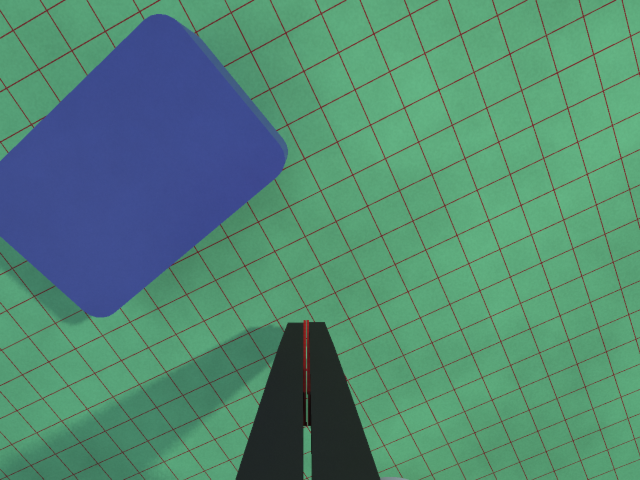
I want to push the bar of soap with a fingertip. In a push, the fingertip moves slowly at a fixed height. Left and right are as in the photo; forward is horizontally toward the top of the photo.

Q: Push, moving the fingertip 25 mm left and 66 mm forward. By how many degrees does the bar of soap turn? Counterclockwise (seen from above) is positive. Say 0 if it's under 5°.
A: 31
